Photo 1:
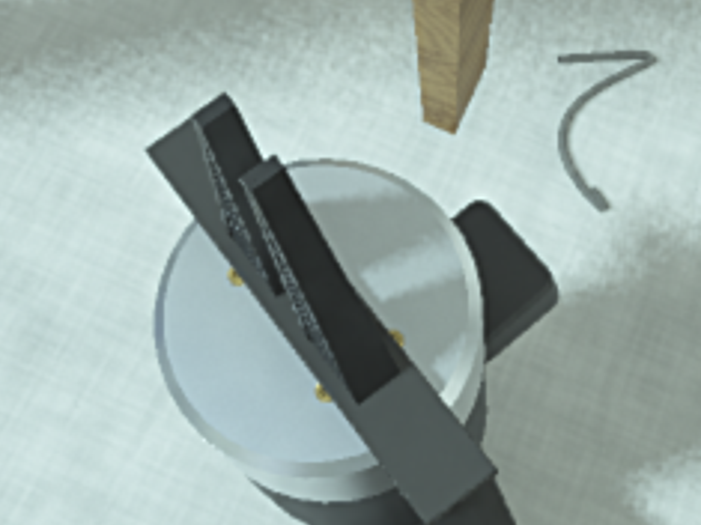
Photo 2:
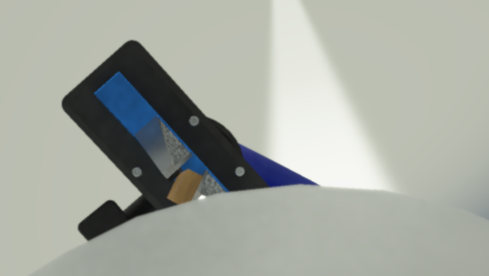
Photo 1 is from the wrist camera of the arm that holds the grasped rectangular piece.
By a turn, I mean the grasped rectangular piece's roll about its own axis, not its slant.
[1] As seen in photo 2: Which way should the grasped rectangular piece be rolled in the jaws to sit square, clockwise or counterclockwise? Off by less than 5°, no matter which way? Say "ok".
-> Clockwise
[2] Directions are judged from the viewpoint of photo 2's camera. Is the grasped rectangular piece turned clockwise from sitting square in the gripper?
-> No
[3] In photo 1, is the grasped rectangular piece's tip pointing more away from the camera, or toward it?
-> Away
